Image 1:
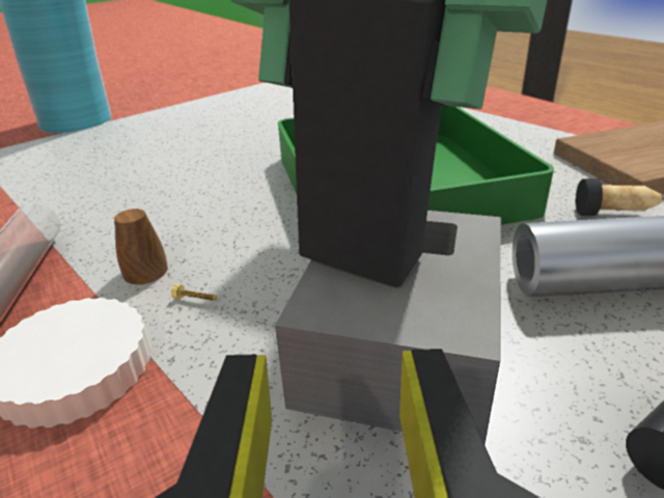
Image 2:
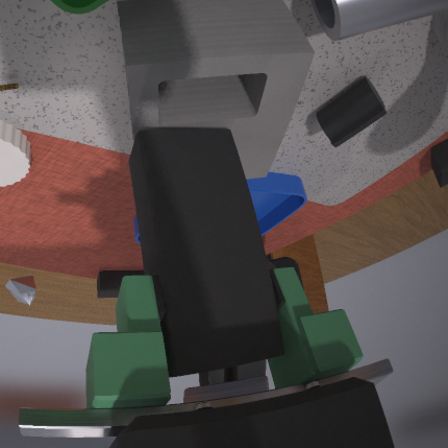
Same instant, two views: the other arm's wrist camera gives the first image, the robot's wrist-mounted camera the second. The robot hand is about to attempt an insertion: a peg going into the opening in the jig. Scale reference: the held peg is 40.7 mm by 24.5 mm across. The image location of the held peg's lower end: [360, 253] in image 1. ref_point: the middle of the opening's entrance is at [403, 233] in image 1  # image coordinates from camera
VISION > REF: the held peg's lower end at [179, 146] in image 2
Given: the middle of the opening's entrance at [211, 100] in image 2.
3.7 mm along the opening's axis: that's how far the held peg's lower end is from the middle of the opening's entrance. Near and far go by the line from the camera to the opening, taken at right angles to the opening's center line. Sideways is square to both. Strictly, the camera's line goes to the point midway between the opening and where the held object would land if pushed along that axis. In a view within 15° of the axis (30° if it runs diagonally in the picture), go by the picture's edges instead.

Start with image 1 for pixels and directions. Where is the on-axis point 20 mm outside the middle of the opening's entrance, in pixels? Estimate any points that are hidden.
[405, 189]

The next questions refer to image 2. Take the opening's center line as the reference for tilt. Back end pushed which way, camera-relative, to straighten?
Toward the camera.

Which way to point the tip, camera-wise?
Away from the camera.

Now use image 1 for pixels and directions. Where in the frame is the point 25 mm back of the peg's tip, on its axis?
[363, 194]

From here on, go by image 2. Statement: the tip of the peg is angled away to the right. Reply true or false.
false

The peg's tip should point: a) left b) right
b

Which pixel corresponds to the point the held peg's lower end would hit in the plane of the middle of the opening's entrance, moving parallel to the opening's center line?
[177, 139]

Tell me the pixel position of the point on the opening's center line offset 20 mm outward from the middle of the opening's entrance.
[223, 143]

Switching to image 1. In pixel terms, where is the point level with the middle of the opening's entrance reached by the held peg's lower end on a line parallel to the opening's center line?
[360, 261]

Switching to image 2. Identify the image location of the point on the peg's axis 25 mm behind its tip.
[191, 200]

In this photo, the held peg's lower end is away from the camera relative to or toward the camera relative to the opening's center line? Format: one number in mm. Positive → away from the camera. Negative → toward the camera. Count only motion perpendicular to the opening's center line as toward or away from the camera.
20.3

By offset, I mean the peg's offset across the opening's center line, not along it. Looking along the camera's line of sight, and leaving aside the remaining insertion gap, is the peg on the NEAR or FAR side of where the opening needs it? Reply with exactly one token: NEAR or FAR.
FAR

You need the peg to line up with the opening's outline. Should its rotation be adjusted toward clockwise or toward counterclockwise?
It should be adjusted toward counterclockwise.

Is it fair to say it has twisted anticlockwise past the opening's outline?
No
